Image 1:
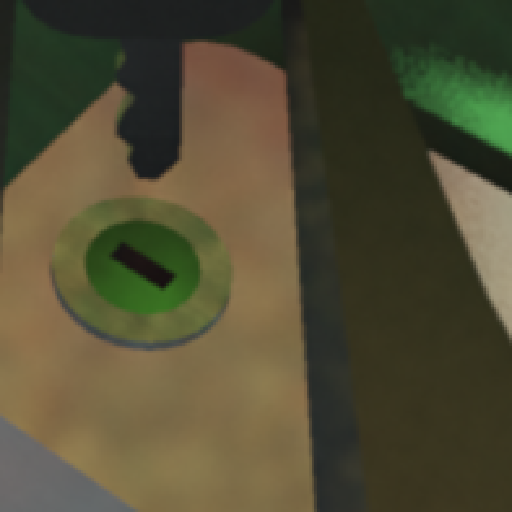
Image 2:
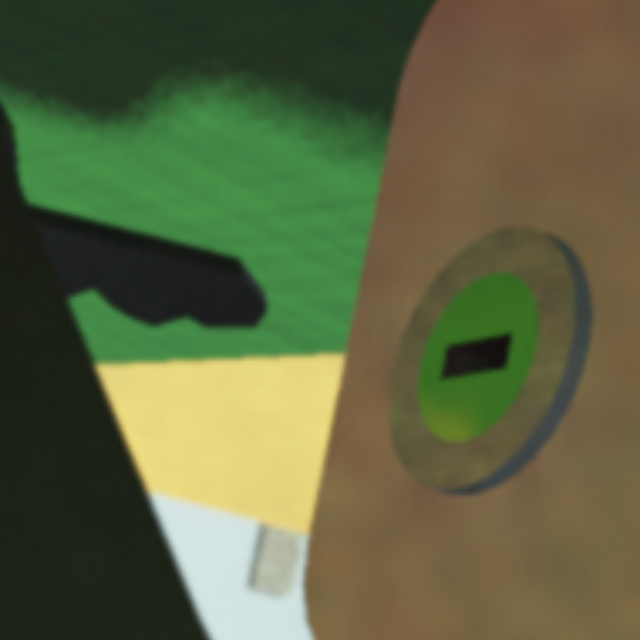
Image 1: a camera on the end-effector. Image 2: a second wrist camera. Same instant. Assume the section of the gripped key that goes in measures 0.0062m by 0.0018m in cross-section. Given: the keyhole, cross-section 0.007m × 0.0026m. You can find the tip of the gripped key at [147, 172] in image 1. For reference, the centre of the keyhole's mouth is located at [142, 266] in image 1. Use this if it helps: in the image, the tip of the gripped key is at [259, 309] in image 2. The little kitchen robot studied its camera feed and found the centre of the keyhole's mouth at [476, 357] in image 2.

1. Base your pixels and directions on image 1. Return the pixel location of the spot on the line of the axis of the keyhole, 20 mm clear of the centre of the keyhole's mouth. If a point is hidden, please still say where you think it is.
[165, 137]
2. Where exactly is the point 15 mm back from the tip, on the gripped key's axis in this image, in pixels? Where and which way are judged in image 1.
[147, 64]
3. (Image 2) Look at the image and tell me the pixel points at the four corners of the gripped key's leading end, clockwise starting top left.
[264, 290], [268, 309], [255, 329], [251, 309]
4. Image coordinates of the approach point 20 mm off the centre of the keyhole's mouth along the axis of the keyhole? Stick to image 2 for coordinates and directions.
[226, 263]
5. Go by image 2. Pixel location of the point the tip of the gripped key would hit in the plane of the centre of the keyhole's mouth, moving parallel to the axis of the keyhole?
[469, 387]
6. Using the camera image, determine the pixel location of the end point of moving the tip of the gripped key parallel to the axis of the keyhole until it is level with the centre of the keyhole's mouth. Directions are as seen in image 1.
[129, 279]
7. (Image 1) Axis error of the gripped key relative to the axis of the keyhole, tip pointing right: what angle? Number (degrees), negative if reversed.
+6
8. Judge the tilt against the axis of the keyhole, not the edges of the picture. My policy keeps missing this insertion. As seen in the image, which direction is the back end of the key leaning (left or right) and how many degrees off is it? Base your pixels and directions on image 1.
Left, 6 degrees
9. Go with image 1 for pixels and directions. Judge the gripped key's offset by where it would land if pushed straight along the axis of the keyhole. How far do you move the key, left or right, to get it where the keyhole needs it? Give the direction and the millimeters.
1.1 mm right
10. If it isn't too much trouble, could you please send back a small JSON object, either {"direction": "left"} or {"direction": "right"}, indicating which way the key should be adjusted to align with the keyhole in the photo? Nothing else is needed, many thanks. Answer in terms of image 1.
{"direction": "right"}
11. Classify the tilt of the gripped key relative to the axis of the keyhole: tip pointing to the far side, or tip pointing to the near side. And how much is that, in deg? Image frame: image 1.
2° to the far side
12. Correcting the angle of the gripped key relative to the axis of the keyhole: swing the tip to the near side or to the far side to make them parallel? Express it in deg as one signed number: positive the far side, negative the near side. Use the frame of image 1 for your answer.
-2
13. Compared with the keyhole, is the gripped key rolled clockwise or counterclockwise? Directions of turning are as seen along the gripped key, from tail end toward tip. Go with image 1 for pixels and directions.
counterclockwise
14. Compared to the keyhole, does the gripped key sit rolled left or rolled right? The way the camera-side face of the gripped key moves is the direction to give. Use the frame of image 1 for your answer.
right
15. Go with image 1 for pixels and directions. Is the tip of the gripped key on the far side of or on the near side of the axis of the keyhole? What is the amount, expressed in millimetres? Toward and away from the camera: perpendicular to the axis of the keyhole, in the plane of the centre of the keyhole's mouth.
1.9 mm to the near side
